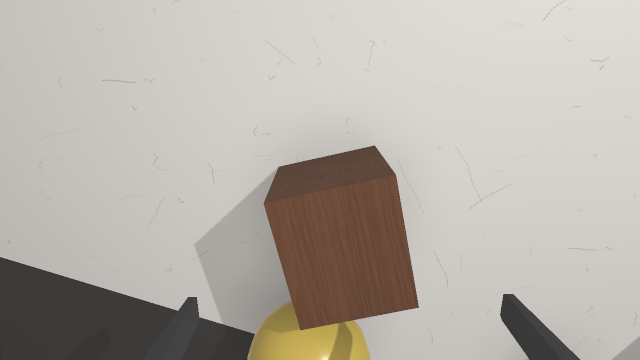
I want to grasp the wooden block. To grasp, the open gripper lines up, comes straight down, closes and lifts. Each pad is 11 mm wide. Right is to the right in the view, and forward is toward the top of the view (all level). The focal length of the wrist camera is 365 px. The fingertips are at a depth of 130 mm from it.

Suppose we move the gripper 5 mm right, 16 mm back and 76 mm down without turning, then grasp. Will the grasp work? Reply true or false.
true

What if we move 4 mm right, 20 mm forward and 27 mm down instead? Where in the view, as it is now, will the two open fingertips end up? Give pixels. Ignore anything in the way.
[224, 224] and [487, 222]

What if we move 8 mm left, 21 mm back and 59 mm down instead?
[223, 271] and [428, 269]

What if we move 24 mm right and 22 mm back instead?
[267, 357] and [556, 354]

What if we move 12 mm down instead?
[207, 288] and [487, 285]

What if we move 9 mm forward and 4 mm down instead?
[199, 279] and [499, 276]

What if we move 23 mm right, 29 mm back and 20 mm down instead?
[273, 334] and [522, 332]

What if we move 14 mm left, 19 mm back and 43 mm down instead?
[202, 284] and [425, 282]
